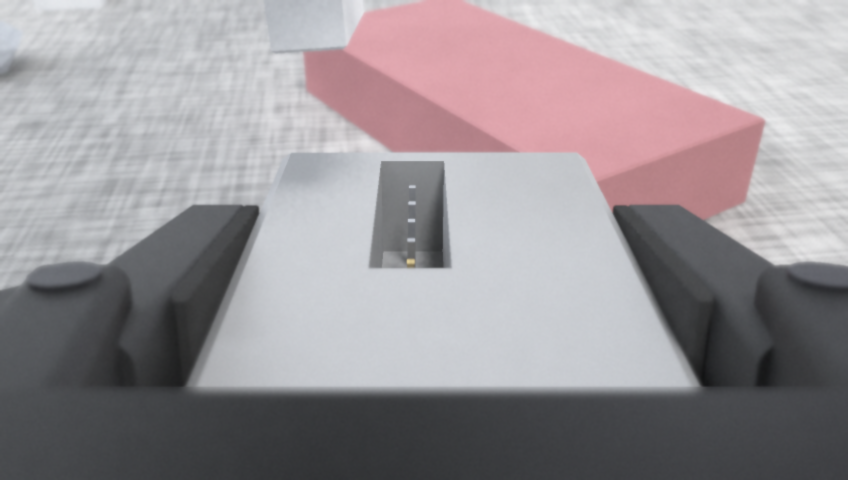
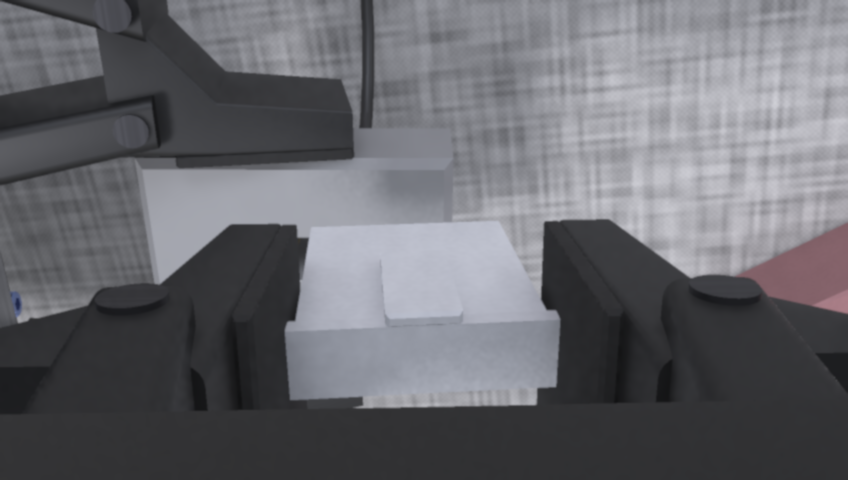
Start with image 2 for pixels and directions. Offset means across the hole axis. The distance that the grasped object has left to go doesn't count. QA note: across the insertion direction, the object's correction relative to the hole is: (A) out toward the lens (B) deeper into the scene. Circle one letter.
B

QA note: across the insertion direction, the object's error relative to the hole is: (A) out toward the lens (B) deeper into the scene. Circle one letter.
A

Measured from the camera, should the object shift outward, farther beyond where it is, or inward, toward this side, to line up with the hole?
Outward

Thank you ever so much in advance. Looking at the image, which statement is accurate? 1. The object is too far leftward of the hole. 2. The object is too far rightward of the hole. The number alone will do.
2

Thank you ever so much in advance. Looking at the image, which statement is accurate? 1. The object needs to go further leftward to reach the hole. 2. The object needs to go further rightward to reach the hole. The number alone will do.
1

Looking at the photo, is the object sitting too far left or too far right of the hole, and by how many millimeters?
Too far right, 8 mm

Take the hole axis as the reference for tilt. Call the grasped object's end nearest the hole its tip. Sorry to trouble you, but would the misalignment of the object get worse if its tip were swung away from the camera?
Yes

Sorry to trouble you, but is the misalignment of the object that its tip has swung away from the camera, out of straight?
Yes

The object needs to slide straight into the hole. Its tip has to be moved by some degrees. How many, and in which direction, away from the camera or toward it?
4.5 degrees, toward the camera.

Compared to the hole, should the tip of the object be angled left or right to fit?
Right.

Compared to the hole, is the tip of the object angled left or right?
Left.

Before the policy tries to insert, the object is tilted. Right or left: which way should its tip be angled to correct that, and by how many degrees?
Right, 4.0 degrees
